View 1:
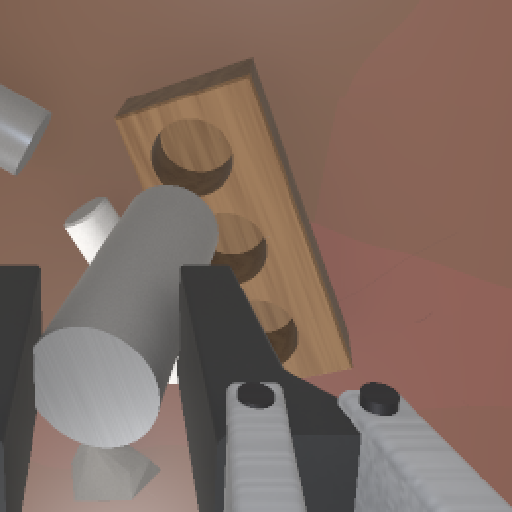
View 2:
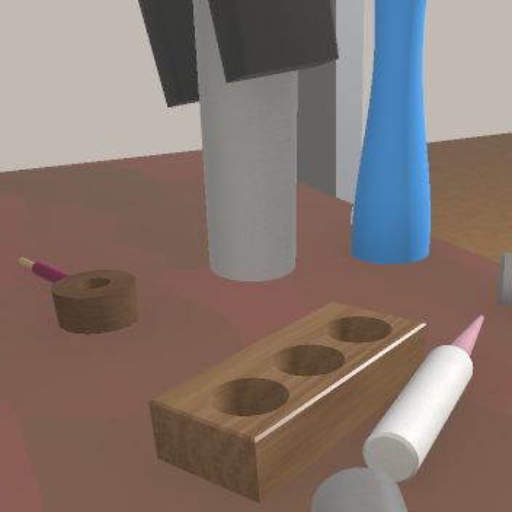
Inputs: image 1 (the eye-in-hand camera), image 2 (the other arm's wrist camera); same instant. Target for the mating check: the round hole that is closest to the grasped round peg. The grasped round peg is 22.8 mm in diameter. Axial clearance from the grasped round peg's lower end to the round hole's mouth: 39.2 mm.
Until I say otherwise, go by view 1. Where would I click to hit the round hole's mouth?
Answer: (191, 158)
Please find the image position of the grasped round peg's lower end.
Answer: (170, 229)
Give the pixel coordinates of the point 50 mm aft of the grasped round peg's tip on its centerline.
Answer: (109, 350)
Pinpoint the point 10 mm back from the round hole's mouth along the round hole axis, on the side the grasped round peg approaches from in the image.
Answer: (187, 171)
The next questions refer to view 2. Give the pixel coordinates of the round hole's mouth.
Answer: (249, 396)
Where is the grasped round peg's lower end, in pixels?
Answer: (252, 264)
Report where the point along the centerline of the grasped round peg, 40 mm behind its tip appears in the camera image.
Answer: (248, 101)
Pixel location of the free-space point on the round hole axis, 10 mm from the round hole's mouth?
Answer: (246, 365)
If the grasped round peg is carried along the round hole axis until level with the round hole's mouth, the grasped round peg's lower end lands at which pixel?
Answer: (261, 393)
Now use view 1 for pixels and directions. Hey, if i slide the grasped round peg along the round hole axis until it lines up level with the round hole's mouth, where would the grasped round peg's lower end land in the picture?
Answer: (188, 170)
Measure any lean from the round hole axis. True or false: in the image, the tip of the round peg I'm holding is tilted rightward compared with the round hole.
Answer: True
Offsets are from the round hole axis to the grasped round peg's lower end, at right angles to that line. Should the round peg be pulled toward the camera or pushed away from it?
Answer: pulled
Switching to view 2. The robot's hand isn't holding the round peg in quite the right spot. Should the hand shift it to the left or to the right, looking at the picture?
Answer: It should shift it to the left.
